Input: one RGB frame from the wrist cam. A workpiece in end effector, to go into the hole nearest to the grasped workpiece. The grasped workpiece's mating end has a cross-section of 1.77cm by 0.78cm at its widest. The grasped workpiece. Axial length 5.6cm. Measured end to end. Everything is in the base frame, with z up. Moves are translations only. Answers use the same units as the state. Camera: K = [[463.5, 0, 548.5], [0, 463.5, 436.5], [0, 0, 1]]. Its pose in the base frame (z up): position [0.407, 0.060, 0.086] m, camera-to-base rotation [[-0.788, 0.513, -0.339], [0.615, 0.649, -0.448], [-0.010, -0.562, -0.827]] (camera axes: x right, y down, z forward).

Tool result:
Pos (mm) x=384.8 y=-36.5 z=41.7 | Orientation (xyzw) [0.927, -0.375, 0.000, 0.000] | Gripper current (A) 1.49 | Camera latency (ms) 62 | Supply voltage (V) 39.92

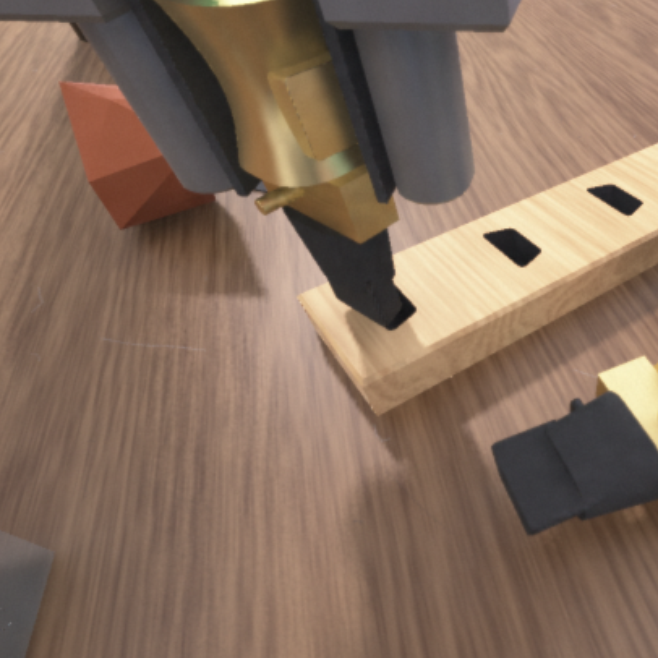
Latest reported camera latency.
62 ms
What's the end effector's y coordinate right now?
-36.5 mm
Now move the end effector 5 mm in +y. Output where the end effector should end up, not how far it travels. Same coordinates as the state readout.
x=384.8 y=-31.5 z=41.7
